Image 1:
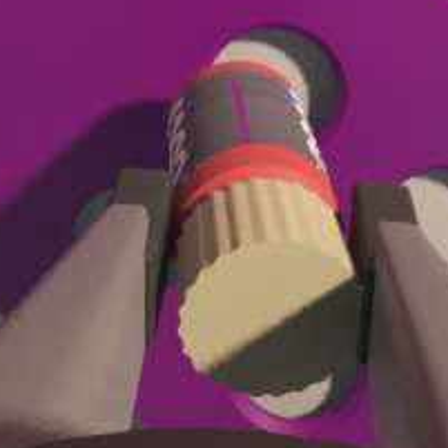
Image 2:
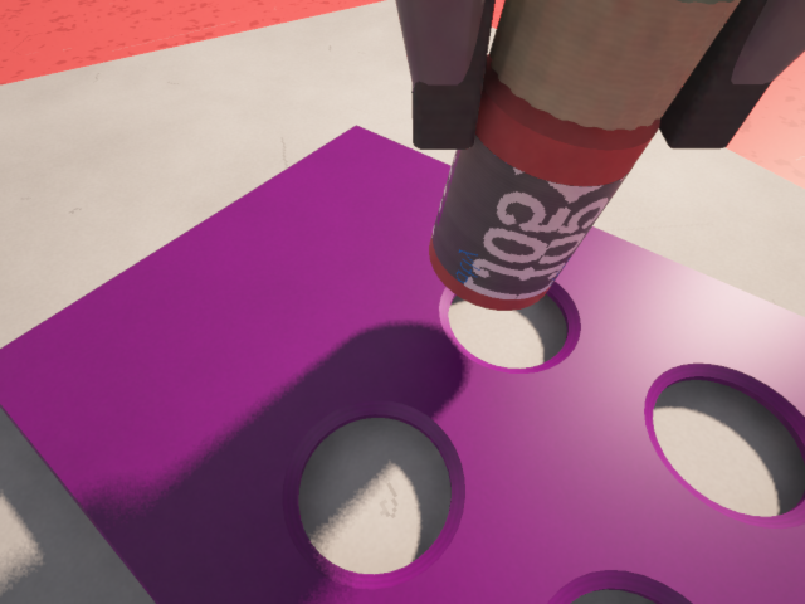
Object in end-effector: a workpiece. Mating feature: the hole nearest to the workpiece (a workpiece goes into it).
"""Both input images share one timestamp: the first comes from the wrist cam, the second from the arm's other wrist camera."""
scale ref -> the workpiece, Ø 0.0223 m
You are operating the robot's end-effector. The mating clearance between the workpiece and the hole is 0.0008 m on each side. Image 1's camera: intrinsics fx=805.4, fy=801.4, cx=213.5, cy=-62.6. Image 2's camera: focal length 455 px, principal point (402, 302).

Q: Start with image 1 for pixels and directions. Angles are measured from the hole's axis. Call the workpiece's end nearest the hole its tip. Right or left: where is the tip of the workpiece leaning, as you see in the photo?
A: left
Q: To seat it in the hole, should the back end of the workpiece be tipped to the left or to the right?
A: left
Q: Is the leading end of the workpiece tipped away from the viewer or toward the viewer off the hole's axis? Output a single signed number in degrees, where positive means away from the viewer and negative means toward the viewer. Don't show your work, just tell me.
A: -4
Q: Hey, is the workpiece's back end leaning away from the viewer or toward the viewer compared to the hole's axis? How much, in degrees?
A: 4° away
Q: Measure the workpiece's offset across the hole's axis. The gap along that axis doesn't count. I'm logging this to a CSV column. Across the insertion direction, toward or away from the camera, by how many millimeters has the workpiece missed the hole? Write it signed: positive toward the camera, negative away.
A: 0.7
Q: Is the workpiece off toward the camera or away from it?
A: toward
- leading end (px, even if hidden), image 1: (235, 116)
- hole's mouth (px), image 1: (271, 94)
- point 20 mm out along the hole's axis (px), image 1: (270, 142)
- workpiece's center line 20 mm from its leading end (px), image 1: (247, 183)
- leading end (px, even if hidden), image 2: (487, 265)
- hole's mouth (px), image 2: (509, 312)
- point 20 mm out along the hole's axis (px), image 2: (530, 238)
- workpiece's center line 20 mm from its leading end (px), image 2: (529, 177)
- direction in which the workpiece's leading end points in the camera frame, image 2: [-0.14, 0.57, 0.81]
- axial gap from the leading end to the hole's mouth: 12.7 mm
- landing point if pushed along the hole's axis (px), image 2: (478, 309)
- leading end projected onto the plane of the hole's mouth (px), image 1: (238, 88)
